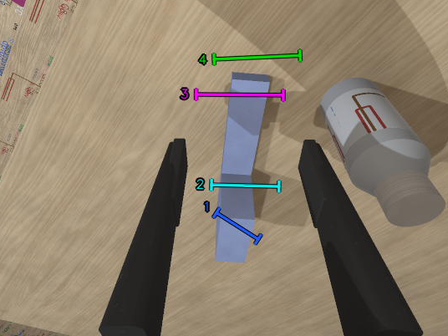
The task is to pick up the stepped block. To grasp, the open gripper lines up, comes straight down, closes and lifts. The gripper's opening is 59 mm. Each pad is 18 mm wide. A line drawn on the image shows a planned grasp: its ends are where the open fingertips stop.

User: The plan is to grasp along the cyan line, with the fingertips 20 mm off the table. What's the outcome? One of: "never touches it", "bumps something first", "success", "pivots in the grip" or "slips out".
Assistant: success
